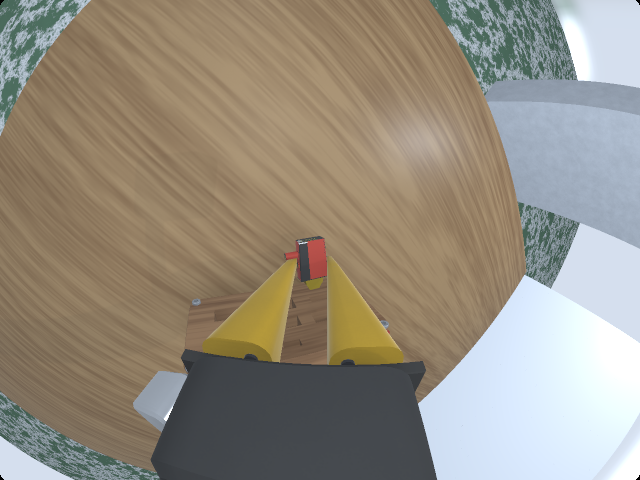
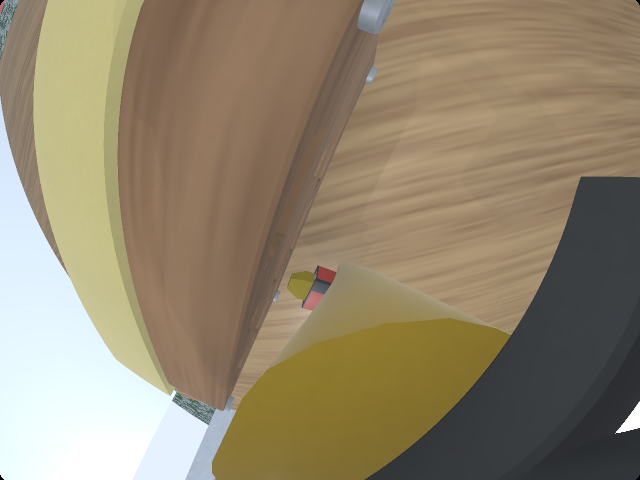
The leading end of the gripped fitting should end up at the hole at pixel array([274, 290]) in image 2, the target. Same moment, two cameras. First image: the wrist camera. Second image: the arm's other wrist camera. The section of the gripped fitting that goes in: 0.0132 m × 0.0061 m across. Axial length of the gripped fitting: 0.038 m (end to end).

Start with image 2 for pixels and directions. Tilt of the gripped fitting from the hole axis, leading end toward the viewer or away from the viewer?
toward

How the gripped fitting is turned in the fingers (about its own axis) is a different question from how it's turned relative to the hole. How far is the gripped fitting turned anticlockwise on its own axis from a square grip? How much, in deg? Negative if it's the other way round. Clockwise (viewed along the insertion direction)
24
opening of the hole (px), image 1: (319,297)
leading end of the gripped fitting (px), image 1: (313,288)
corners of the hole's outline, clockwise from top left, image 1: (308,296), (326,292), (331,297), (311,302)
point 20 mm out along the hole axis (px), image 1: (319,273)
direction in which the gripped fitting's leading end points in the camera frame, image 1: [0.07, 0.96, 0.26]
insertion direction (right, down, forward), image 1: [0.00, 0.94, 0.35]
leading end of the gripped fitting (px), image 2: (289,281)
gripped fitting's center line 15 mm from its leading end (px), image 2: (320,290)
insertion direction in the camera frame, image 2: [-0.91, -0.40, -0.05]
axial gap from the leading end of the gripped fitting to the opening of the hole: 4.2 mm
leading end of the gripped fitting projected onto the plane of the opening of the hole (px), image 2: (280,277)
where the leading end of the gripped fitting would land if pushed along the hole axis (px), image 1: (313,292)

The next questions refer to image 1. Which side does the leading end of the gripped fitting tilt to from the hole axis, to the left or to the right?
right

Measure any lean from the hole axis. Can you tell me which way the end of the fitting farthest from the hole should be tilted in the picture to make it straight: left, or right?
Right
